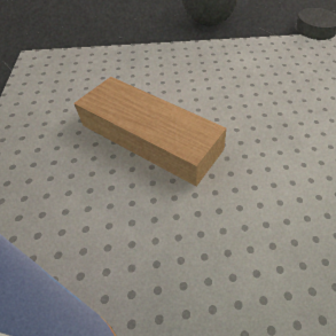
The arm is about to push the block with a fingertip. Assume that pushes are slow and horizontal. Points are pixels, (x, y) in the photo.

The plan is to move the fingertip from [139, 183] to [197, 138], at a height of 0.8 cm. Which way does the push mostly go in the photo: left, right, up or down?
right

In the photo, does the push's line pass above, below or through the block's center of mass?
Below it

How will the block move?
It slides, and turns counterclockwise by about 35° (seen from above).
